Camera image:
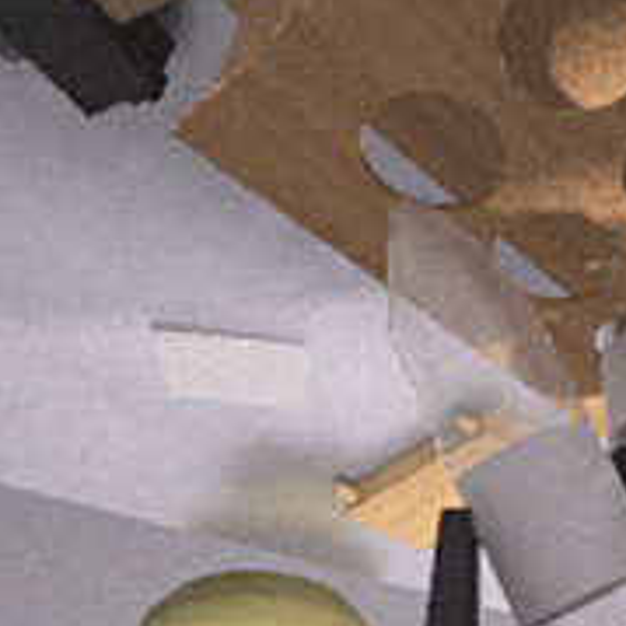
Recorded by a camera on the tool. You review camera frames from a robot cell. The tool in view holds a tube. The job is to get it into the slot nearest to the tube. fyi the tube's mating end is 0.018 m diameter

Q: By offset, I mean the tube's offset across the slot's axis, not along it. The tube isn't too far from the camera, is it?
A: No, it isn't.
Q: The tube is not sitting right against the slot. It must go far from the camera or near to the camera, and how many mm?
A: Far from the camera, by 1.1 mm.
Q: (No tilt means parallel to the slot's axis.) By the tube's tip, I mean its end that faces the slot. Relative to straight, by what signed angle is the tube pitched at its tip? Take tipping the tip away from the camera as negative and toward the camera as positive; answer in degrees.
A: +14°
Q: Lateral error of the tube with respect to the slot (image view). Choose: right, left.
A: Left
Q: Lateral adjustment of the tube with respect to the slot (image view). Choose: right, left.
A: Right
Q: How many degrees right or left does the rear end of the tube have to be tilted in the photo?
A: 29° left.
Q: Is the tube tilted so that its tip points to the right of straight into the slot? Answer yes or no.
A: no
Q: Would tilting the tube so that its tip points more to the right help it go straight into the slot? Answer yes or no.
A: yes
